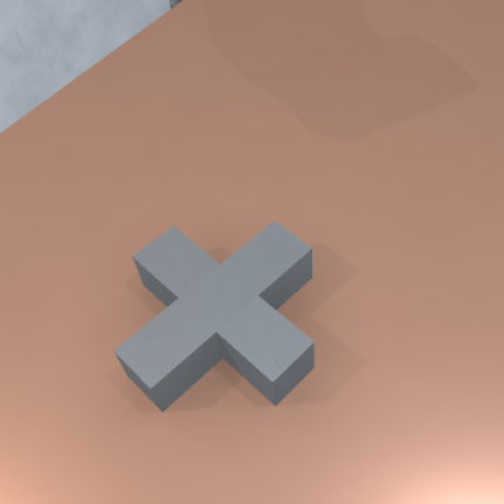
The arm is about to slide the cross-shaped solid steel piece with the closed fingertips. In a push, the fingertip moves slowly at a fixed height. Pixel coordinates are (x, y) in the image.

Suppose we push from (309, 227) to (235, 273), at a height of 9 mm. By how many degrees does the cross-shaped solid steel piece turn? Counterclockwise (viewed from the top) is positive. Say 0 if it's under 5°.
13
